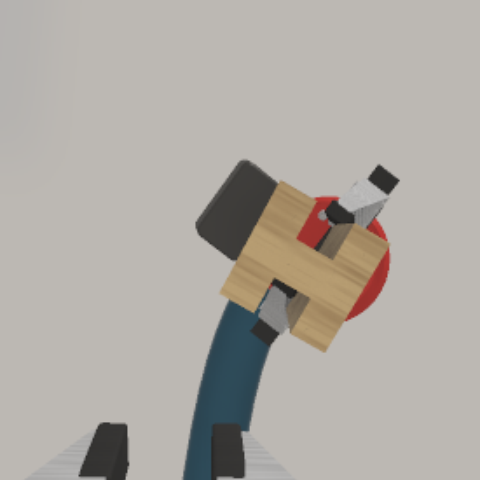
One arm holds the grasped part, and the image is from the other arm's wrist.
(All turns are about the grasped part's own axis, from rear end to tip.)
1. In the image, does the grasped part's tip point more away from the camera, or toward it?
toward

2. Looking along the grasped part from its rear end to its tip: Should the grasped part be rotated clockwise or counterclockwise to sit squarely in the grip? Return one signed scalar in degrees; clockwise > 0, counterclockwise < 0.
-8

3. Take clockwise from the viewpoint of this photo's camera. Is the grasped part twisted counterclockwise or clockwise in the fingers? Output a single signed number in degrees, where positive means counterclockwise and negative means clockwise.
8

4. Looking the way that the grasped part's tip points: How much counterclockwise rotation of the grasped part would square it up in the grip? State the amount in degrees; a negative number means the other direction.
8

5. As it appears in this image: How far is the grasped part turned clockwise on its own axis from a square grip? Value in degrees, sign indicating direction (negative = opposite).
-8
